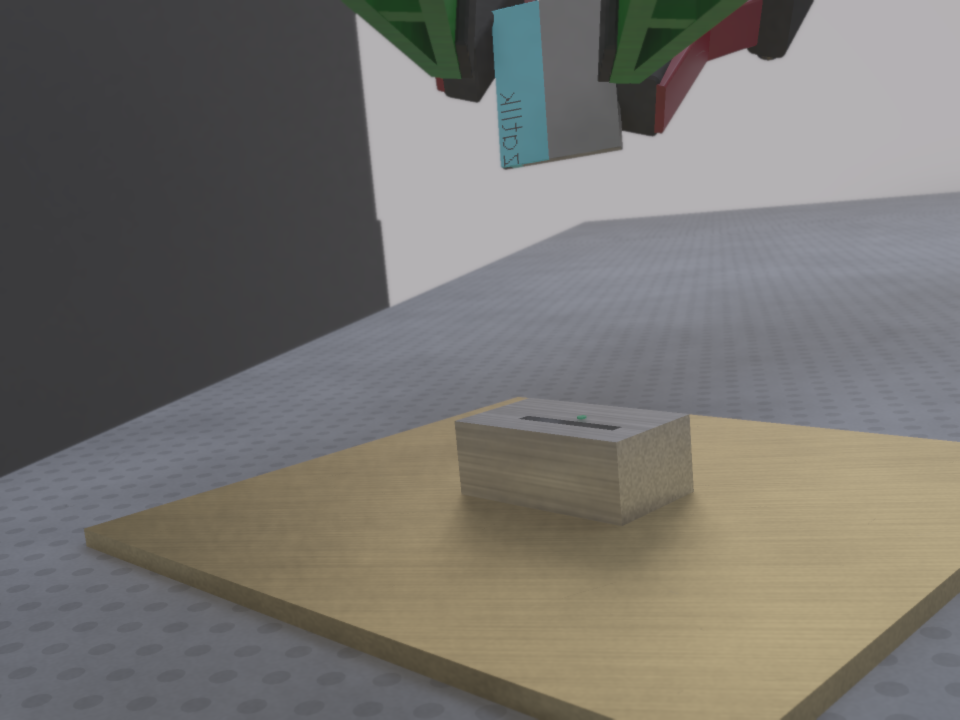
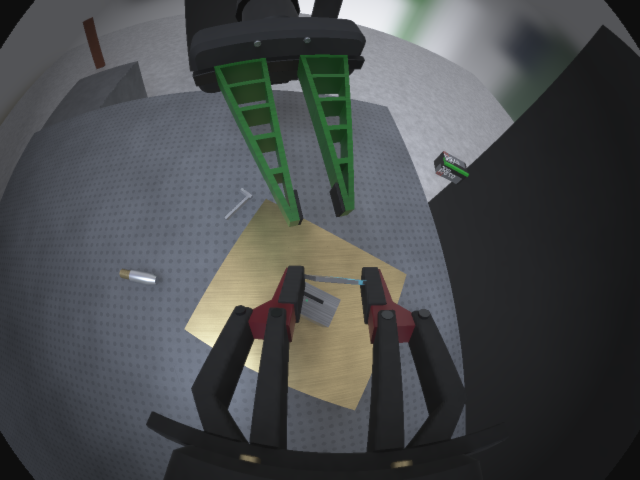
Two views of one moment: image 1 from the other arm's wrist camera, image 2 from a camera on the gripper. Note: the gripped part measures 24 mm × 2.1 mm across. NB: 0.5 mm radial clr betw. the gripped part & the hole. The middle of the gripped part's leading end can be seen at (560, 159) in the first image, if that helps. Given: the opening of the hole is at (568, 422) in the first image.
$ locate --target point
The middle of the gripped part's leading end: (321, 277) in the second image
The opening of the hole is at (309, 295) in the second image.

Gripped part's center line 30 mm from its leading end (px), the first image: (551, 9)
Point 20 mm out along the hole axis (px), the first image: (561, 325)
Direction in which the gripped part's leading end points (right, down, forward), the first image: [0.06, 0.99, -0.10]
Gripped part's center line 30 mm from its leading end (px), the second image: (340, 280)
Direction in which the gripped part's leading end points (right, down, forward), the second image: [-0.28, 0.10, 0.95]
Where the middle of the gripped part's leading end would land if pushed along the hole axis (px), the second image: (305, 292)
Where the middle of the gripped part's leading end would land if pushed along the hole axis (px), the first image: (580, 425)
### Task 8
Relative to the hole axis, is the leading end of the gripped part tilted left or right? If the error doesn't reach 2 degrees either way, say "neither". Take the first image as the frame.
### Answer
neither
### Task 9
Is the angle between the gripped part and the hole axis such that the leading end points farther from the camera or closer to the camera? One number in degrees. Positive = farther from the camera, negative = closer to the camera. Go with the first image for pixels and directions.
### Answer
-16
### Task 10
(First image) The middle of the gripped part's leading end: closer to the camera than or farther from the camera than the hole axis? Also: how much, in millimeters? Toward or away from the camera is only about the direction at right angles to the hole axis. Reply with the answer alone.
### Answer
Closer, 3 mm
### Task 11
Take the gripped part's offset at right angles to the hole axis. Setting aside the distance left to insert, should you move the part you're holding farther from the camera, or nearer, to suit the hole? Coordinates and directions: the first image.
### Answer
Farther
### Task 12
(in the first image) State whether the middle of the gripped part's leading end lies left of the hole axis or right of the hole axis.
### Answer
Right
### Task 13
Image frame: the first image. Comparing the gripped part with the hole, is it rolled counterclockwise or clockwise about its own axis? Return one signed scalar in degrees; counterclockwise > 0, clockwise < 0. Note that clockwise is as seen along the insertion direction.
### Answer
23
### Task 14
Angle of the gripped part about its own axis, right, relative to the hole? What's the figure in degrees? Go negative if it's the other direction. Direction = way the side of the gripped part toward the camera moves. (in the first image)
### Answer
23
